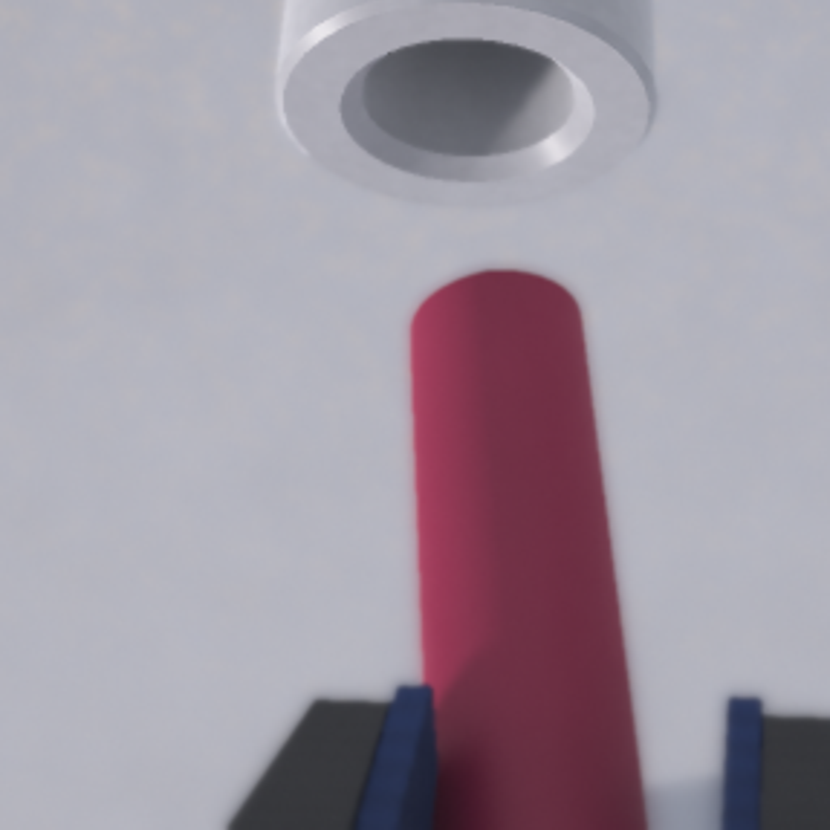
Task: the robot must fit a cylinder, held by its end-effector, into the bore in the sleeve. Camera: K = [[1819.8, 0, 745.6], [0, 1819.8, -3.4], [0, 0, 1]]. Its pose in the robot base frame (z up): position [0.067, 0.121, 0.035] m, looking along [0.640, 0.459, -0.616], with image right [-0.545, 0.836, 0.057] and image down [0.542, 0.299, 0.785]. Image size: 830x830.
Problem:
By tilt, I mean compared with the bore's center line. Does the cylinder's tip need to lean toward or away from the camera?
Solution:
It needs to lean toward the camera.
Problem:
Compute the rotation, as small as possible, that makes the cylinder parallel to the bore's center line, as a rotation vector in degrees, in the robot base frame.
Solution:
[-1, 14, 0]
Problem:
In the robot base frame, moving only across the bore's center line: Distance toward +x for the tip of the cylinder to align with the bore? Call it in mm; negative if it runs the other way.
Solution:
-1
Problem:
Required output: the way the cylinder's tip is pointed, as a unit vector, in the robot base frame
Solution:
[0.24, 0.02, -0.97]
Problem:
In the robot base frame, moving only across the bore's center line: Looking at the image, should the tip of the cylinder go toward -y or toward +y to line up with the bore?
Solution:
-y
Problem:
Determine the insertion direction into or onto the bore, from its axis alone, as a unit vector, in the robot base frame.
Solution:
[0.00, 0.00, -1.00]
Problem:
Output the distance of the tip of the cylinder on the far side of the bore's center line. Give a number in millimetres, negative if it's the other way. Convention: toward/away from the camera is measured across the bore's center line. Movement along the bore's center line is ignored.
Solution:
1
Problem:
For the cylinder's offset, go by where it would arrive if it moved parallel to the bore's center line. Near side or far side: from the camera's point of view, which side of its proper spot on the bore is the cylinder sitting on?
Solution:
Far side
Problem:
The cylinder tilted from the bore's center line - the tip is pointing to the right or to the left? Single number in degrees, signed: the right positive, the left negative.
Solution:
-4.9
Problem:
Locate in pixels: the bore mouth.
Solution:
(468,114)
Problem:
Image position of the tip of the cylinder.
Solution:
(495,314)
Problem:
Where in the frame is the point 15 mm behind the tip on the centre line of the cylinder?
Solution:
(523,639)
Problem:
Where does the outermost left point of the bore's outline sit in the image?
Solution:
(360,111)
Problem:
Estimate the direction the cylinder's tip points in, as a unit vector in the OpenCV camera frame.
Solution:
[-0.17, -0.63, 0.76]
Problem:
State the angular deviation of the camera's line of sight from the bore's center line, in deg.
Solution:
55.5
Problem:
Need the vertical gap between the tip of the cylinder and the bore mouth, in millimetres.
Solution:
9
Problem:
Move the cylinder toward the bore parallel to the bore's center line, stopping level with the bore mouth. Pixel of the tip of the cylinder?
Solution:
(501,134)
